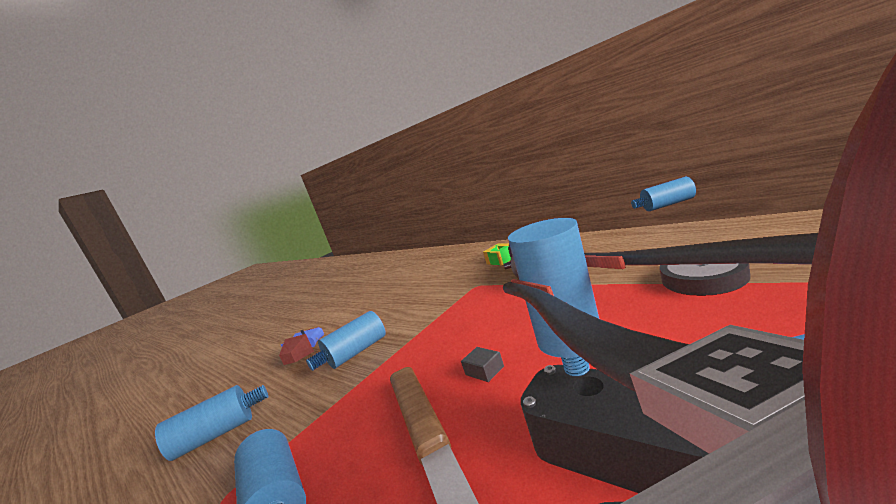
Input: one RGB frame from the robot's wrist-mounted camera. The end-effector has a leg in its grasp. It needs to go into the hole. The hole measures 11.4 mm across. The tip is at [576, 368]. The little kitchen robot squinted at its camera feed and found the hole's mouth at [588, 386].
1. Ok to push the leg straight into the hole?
No. Shift the leg 3 mm right and 4 mm closer to the camera. Then slide it straight in.
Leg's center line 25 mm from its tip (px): [562, 313]
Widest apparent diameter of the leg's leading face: 25 px
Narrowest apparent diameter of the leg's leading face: 15 px
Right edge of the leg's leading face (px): [589, 367]
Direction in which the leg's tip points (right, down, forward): [0.30, 0.92, 0.25]
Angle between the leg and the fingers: 79°
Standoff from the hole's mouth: 6 mm
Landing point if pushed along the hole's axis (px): [580, 380]
